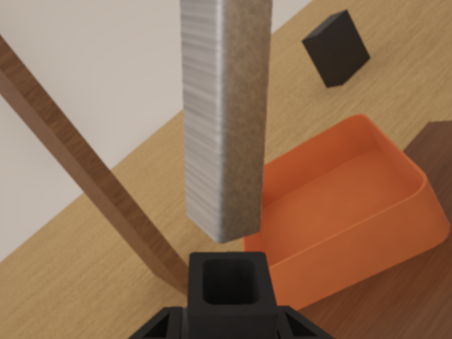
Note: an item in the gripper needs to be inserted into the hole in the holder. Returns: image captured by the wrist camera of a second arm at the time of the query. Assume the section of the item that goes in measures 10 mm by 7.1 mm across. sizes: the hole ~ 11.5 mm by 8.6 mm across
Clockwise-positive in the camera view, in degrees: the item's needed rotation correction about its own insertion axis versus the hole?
28.8°
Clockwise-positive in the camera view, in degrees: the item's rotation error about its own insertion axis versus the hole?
-28.8°
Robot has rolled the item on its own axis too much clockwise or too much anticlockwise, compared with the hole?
anticlockwise
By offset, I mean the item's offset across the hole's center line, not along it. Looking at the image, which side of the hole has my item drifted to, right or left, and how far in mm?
Left, 1 mm
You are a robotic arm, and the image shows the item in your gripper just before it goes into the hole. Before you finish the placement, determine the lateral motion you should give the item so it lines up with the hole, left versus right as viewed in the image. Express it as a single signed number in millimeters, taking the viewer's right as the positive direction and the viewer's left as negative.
+1 mm
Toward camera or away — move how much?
2 mm away from the camera.
